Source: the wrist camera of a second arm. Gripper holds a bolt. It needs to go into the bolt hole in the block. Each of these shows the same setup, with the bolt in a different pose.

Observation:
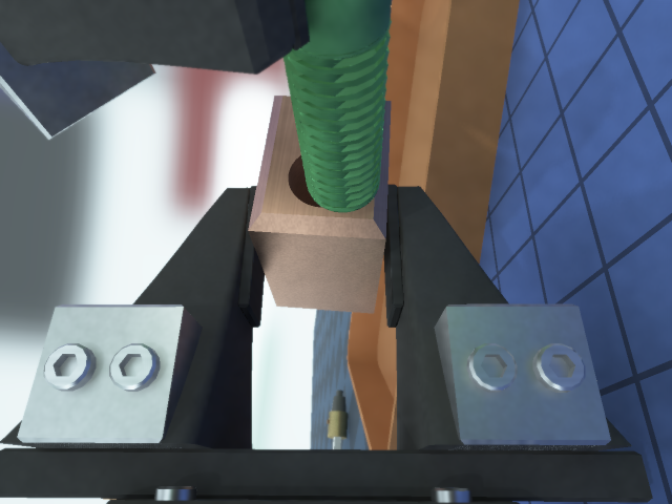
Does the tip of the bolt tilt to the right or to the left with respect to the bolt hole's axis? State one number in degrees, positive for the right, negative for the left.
2
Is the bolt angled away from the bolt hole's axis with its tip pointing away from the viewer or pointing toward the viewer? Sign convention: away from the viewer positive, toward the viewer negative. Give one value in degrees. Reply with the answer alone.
1

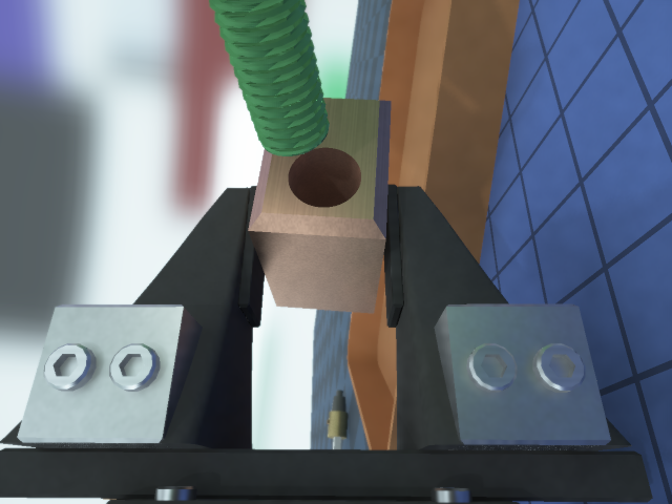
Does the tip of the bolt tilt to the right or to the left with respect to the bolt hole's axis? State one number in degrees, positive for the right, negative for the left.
6
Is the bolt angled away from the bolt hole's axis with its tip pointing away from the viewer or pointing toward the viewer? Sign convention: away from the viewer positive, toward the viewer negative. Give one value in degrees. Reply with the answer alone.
-9

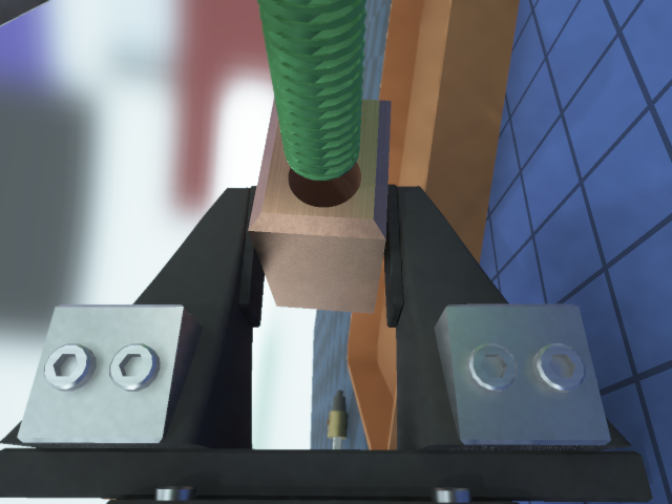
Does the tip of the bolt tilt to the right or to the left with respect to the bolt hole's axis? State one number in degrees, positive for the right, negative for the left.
0
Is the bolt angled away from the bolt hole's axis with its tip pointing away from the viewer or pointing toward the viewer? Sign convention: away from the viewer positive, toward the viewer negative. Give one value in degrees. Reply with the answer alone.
0

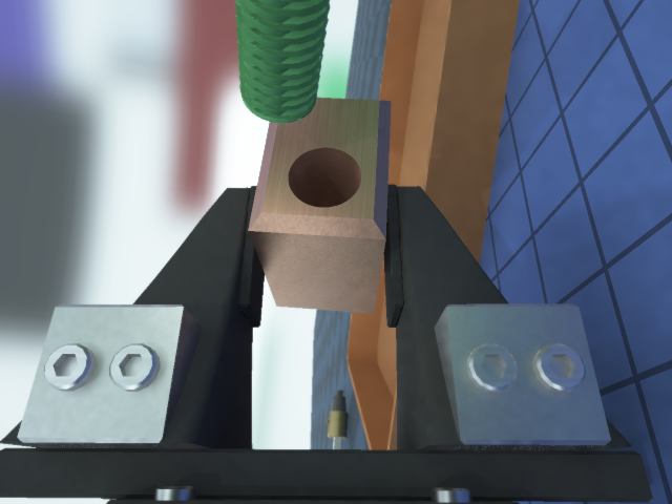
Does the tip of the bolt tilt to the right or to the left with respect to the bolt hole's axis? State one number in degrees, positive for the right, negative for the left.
-9
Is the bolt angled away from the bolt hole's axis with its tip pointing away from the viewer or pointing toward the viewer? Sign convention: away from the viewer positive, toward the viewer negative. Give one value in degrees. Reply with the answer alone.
2

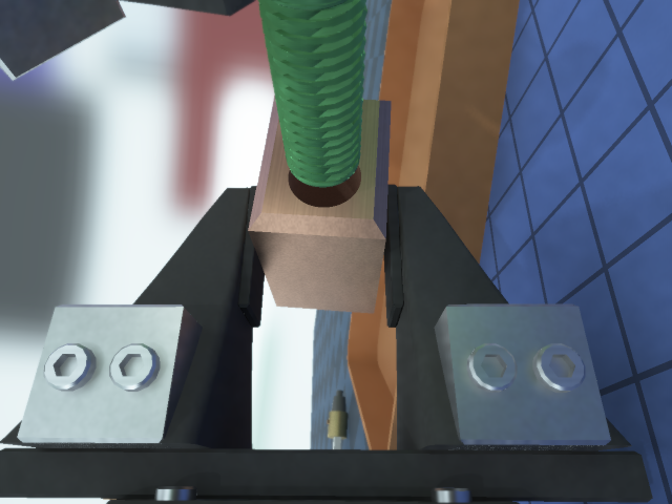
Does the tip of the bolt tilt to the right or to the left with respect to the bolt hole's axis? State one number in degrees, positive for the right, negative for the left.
0
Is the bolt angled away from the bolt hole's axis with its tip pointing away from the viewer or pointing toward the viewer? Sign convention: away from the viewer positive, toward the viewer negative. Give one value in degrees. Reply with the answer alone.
0

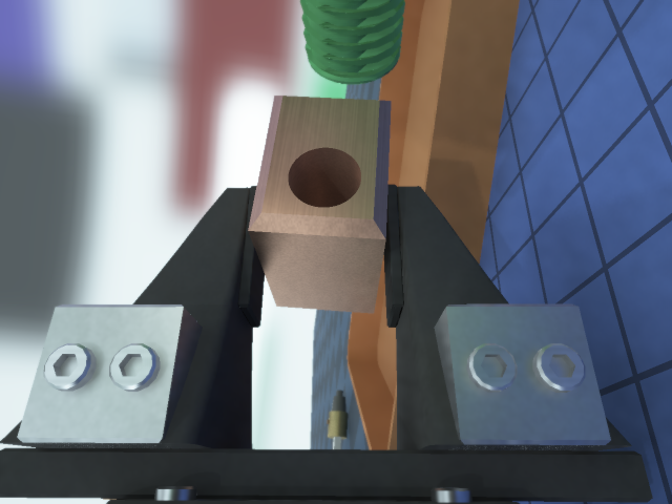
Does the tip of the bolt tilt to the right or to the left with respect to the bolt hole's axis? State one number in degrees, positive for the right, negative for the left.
1
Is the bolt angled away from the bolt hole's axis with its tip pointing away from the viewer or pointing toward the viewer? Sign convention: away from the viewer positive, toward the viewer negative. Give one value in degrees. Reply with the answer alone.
-3

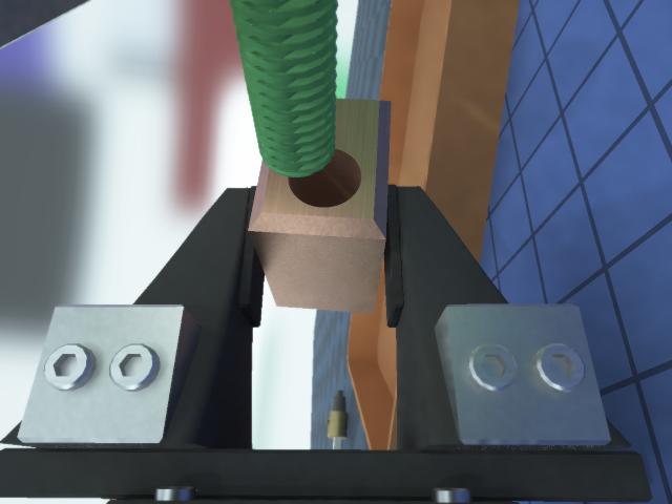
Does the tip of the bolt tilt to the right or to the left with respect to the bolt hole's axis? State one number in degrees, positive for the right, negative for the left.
-2
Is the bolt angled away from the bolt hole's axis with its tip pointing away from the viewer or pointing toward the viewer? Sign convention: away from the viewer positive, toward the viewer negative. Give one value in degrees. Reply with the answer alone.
-2
